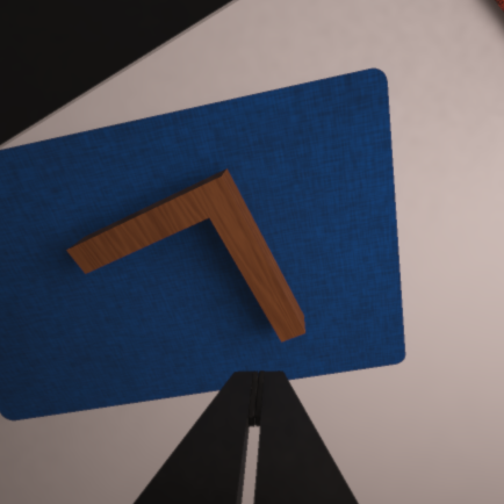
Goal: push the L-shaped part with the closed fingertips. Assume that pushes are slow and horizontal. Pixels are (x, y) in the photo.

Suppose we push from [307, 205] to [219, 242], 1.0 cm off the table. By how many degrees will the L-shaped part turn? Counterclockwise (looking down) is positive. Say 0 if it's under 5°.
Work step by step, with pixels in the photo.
In the photo, it goes mostly left.
The center of mass is at [208, 247].
The push's line passes through the center of mass.
Pushing left, through the center of mass, slides it with almost no turn.
Answer: 0
